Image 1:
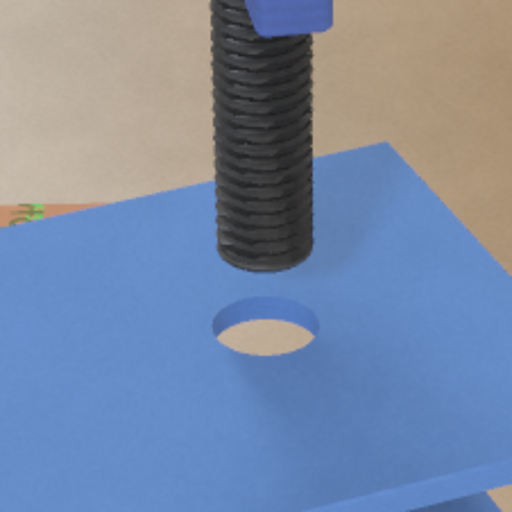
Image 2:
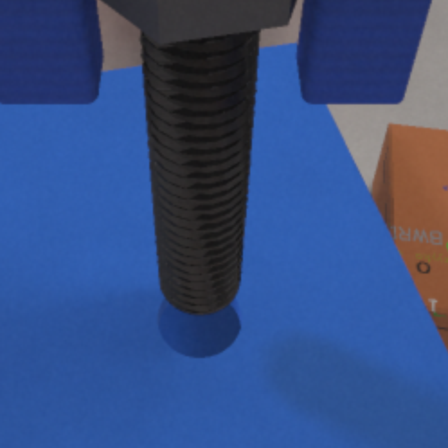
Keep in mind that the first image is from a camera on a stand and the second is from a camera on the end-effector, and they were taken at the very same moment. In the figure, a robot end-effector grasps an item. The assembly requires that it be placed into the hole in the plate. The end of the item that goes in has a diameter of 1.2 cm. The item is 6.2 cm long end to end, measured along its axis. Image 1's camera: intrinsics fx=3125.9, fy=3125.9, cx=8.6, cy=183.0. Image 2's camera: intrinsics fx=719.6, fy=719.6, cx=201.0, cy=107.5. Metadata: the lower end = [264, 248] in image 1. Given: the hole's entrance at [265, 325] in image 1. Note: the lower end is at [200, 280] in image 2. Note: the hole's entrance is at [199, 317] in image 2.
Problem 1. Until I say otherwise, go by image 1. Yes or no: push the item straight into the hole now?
Yes. It's lined up and straight, so guide it straight in.
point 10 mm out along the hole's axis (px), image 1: [264, 255]
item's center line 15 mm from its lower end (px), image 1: [263, 140]
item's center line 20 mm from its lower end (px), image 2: [199, 193]
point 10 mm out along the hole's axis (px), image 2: [199, 283]
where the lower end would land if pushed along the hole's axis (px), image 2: [200, 317]
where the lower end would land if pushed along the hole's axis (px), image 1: [266, 325]
